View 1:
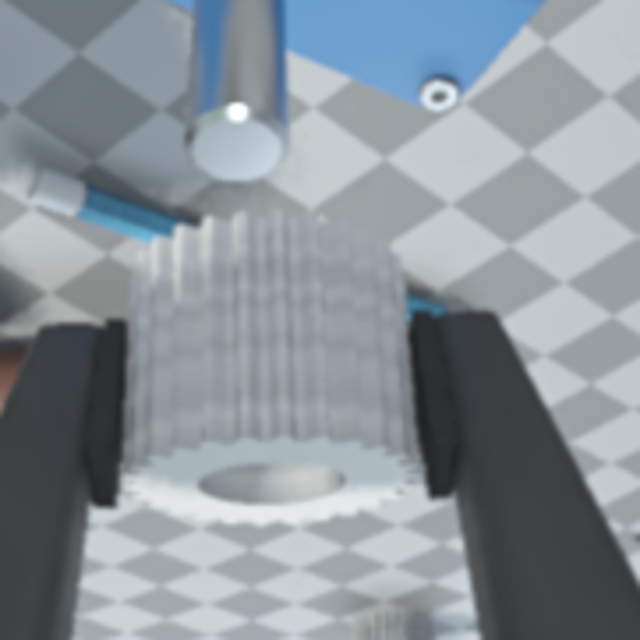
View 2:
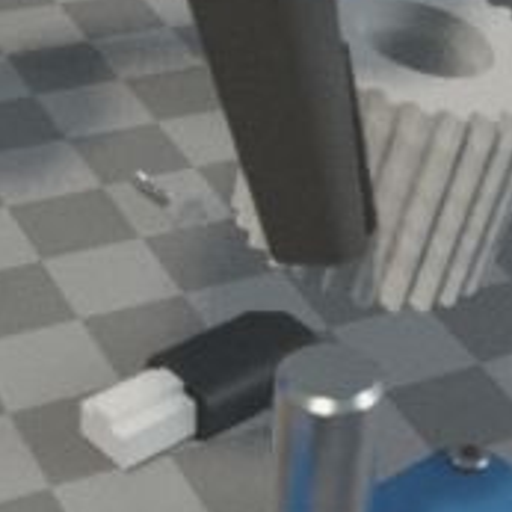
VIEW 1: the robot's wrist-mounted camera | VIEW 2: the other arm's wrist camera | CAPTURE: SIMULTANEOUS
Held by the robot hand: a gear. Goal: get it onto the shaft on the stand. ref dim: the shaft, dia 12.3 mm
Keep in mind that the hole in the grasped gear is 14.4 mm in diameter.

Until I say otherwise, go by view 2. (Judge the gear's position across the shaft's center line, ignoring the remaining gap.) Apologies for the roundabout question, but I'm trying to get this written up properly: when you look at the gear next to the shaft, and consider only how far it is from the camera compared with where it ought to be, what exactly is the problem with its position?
It's too far from the camera
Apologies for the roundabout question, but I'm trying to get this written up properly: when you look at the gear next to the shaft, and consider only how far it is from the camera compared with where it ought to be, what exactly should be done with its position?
Move it closer to the camera
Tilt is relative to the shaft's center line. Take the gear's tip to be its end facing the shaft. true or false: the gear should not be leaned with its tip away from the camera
true
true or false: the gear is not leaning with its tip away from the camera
false
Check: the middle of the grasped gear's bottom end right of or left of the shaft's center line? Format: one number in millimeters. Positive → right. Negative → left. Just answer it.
2.2
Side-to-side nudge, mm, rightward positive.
-2.2 mm
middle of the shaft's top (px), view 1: [236, 150]
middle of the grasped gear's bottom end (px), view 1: [266, 277]
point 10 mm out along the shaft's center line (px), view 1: [235, 214]
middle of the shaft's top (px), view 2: [331, 371]
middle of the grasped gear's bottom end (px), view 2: [362, 224]
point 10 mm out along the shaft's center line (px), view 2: [336, 299]
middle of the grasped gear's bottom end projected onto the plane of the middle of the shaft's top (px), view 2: [351, 356]
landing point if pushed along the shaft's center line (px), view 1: [266, 158]
